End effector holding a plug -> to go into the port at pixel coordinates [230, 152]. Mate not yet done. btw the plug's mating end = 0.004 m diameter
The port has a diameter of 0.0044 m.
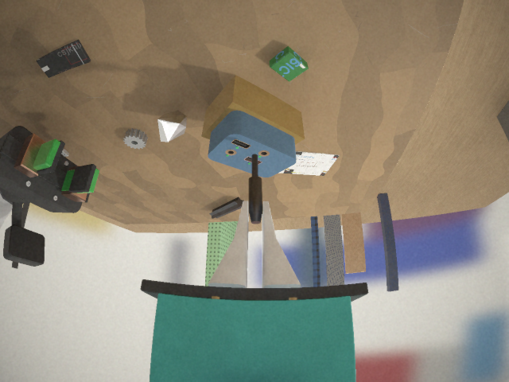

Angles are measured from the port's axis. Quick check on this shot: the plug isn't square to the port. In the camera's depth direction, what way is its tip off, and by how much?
Away from the camera, 3°
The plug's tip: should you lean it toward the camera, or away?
toward
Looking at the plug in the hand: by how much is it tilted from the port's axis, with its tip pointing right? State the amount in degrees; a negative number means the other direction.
-1
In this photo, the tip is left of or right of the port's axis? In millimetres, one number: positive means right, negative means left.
+16.2
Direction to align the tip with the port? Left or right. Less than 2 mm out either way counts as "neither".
left
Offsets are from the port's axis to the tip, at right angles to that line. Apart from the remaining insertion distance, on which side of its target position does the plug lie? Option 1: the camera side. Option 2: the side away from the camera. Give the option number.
1
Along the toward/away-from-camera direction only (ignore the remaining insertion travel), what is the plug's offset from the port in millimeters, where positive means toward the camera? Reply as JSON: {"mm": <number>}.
{"mm": 12.5}
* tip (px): (254, 155)
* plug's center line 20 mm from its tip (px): (255, 182)
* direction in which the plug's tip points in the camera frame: [-0.01, -0.91, 0.42]
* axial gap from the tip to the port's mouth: 9.0 mm
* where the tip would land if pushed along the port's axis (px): (254, 143)
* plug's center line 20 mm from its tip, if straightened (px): (254, 183)
